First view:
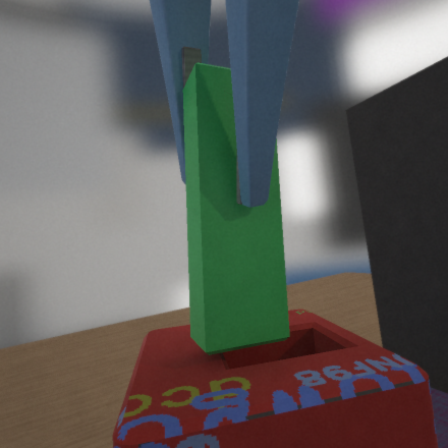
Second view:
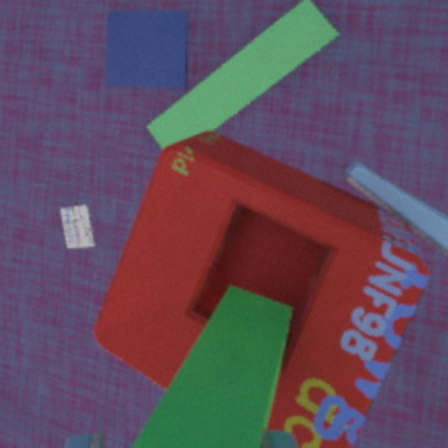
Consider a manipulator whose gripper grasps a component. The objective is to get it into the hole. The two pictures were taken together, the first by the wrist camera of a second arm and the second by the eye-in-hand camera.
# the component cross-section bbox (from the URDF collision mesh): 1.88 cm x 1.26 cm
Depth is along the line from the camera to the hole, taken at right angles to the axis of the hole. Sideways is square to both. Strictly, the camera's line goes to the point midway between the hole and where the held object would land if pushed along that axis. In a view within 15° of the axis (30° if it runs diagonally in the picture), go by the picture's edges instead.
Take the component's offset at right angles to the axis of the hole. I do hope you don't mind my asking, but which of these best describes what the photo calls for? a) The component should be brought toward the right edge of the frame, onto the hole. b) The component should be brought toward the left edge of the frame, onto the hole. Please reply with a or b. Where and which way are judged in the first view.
a
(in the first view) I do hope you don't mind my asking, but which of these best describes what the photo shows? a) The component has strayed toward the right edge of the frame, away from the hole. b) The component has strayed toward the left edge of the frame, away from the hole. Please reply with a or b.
b
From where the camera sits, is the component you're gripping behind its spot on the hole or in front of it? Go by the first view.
In front
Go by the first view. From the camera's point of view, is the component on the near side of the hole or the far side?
The near side.
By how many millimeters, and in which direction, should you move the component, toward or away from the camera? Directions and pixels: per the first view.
5.4 mm away from the camera
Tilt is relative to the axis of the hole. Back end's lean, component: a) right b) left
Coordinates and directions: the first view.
a
